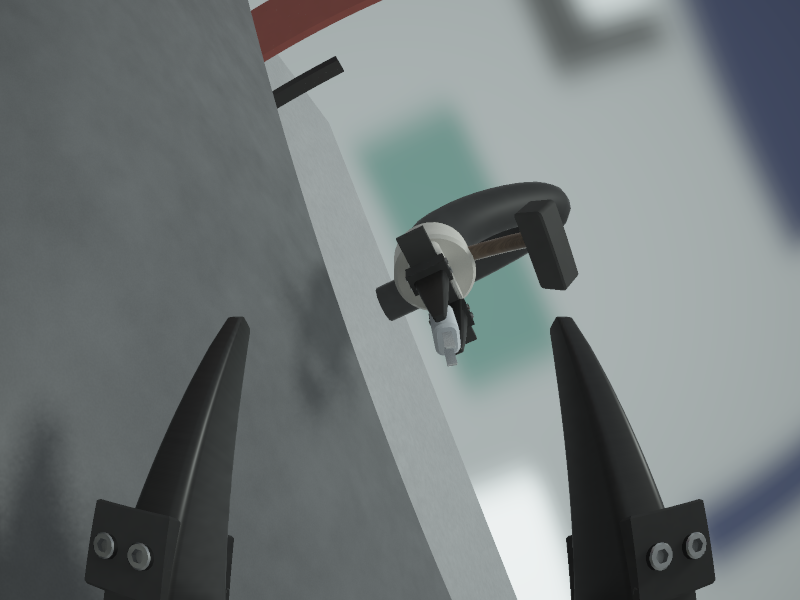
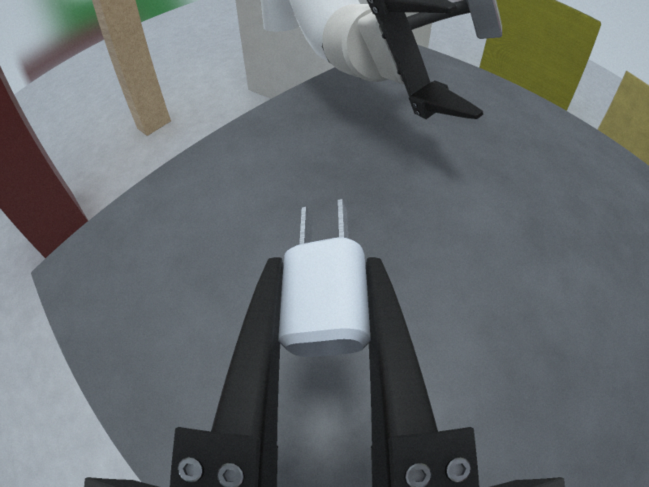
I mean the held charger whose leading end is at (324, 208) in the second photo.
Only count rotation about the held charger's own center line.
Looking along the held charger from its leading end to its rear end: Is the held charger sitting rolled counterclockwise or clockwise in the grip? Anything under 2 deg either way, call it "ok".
Clockwise

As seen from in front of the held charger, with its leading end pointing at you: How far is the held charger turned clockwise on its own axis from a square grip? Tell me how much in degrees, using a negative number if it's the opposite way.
+17

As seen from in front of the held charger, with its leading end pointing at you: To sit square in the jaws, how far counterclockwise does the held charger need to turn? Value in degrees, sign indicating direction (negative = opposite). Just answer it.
+17

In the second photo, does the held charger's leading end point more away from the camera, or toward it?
Away
